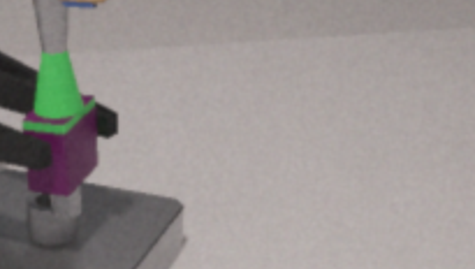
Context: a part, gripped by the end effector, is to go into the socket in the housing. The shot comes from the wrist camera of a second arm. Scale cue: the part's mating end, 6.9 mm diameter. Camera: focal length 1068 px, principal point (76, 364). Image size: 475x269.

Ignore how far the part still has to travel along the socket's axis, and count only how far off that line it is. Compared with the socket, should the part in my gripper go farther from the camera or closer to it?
It should go farther from the camera.
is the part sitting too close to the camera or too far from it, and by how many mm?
too close to the camera, 7.1 mm
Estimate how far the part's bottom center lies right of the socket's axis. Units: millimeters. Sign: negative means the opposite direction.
3.4
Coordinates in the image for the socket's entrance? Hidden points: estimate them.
(51, 199)
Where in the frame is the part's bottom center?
(66, 212)
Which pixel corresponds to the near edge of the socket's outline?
(51, 207)
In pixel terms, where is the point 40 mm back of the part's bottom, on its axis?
(53, 40)
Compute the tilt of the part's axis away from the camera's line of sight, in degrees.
63 deg
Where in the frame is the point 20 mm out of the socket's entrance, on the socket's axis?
(49, 119)
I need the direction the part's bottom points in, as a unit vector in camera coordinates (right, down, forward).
[0.06, 0.81, 0.58]
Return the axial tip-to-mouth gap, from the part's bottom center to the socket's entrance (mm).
0.3 mm
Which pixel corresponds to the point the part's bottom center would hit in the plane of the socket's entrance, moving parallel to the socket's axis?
(66, 213)
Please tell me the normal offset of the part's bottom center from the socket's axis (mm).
7.9 mm
